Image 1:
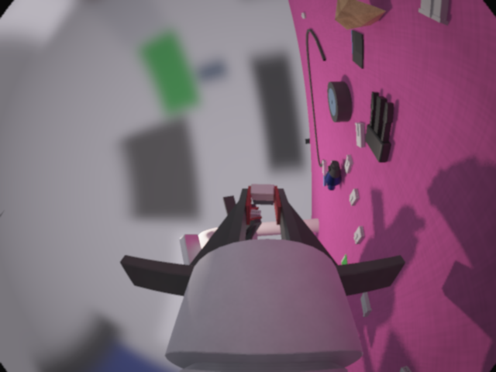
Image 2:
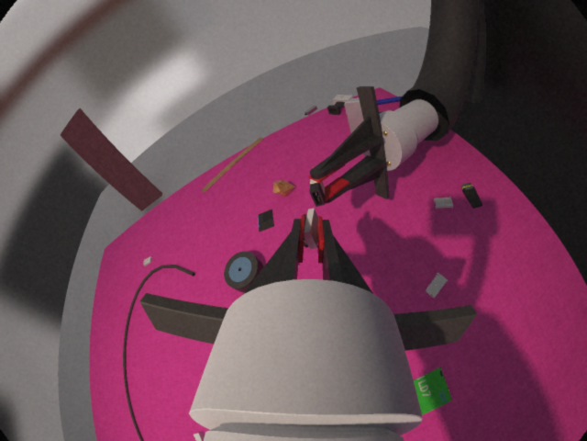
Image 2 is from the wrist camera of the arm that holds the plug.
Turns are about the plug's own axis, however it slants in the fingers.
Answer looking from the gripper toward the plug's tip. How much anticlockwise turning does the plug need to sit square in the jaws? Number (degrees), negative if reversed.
-21
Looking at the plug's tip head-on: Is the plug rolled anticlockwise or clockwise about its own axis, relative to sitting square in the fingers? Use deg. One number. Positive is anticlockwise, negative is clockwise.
-21
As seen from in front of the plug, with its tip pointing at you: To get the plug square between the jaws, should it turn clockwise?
No
